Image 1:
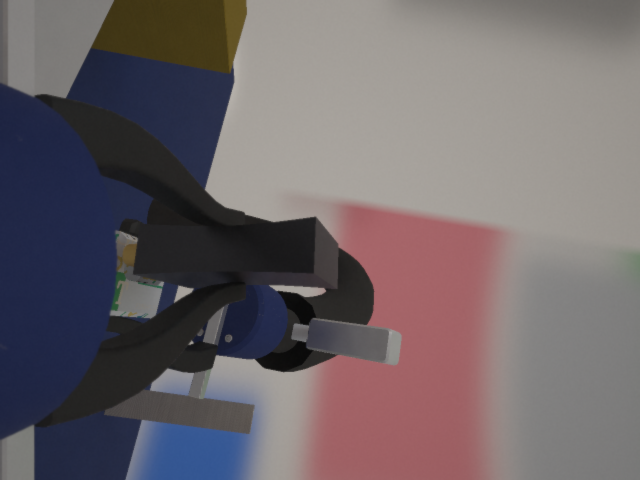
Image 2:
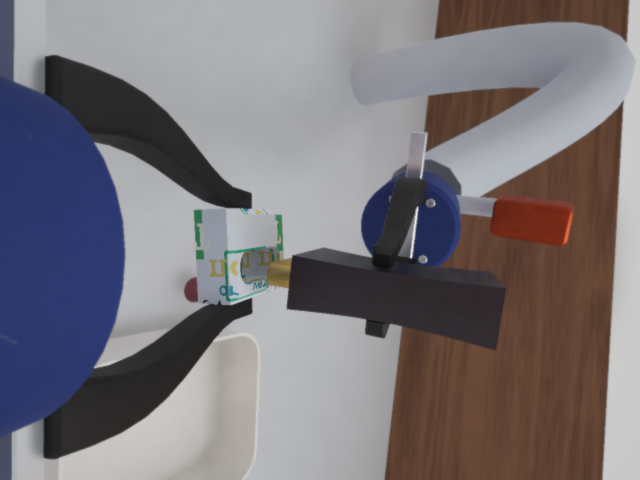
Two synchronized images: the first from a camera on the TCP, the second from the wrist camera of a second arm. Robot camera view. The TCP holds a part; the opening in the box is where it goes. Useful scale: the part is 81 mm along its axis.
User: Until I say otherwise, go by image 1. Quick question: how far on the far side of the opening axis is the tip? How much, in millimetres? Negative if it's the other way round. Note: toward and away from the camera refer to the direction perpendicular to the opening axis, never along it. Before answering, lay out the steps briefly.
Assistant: Image 1: tip at [143, 259], opening at [146, 269]
Image 2: tip at [279, 270], opening at [262, 264]
Let g be the gap along the axis, d the offset away from image 1's camera, and s the offset downward in image 1
s ≈ -4.0 mm
In image 1 it looks -2.0 mm out along the axis: 0.84 g + 0.54 d + 0.01 s = -2.0
In image 2 it looks 7.3 mm out along the axis: 0.87 g - 0.49 d - 0.09 s = 7.3
Solving: g = 3.2 mm, d = -8.5 mm
So: -8.5
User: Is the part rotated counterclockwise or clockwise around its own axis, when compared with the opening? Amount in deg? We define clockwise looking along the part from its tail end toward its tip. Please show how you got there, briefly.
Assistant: Across its tip, its midline runs from [142, 269] to [144, 250]
Matched to the opening, that would run from [142, 269] to [144, 249]
So it's rolled about 1° clockwise
So: Clockwise, 1°
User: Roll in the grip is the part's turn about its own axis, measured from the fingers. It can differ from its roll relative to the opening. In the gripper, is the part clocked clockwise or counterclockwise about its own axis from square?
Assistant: Clockwise
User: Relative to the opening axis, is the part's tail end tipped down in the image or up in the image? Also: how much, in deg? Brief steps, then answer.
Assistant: Tip at [143, 259]
50 mm back along its center line: [252, 257]
If it were straight, that would be at [253, 278]
The difference has a component of 19.4 px up in the image
At about 2.51 px/mm, that's 19.4 / 2.51 = 7.7 mm
Its tail end leans asin(7.7 / 50) = 9° that way, so its tip points down in the image
So: Up, 9°
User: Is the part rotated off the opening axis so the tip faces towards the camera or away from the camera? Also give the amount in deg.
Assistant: Away, 4°
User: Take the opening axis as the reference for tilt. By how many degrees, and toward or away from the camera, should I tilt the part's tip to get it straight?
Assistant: 4 degrees, toward the camera.
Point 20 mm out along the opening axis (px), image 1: [186, 276]
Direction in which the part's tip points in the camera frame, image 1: [-0.97, 0.02, 0.25]
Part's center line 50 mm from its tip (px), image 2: [404, 291]
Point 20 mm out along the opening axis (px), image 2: [309, 265]
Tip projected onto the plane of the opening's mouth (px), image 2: [273, 270]
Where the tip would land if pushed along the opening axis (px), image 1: [136, 258]
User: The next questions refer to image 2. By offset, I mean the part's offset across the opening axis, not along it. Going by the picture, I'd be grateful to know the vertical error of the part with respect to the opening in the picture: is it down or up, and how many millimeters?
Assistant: Down, 2.2 mm
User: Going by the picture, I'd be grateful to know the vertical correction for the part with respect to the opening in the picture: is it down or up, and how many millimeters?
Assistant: Up, 2.2 mm
